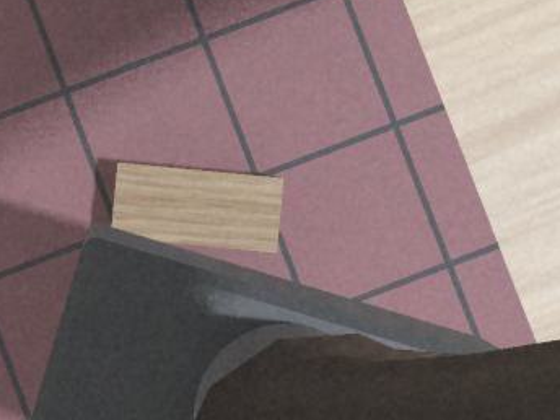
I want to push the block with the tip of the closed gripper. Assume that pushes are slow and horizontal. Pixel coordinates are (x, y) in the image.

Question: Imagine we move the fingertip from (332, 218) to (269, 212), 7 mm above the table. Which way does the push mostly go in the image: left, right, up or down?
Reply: left

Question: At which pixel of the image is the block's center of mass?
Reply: (196, 206)

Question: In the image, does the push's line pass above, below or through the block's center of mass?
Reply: Through it

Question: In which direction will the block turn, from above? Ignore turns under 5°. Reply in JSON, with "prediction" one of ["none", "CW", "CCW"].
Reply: {"prediction": "none"}
